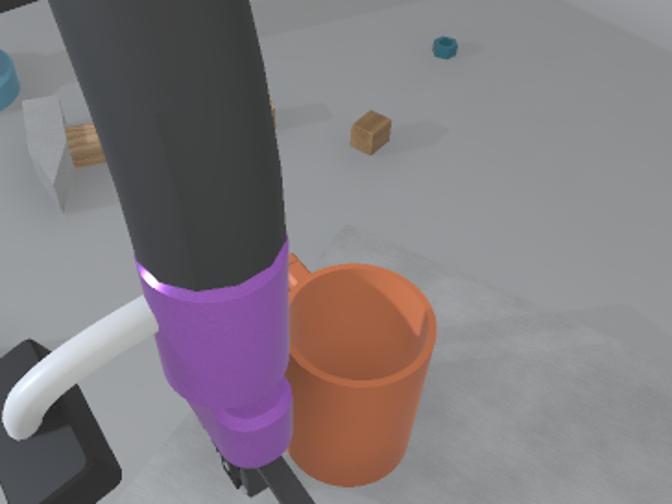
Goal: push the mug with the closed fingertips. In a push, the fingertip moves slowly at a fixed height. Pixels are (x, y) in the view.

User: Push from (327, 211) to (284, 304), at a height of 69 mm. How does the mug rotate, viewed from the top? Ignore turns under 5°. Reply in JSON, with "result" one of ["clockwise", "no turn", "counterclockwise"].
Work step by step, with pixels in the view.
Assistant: In the view, it goes mostly down.
The center of mass is at (342, 377). Projected to the push's height, it's at (345, 345).
The push's line passes left of the center of mass.
Pushing down, left of the center of mass, turns it counterclockwise.
Answer: {"result": "counterclockwise"}
